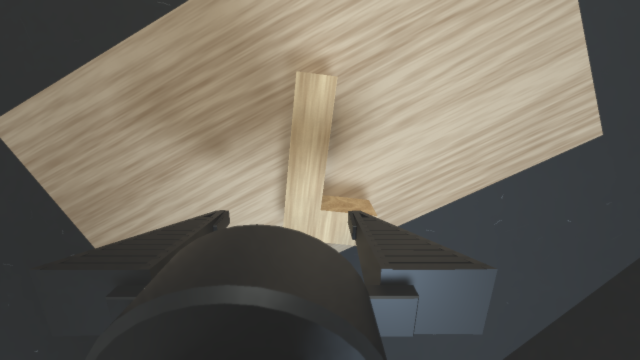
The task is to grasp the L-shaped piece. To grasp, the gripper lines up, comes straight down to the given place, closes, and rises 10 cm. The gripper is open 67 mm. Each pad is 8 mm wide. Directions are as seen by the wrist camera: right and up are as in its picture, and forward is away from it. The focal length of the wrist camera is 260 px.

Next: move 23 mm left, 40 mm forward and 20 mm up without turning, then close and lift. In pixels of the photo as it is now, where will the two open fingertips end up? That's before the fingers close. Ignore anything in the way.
(216, 180) and (309, 180)

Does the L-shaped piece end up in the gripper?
No
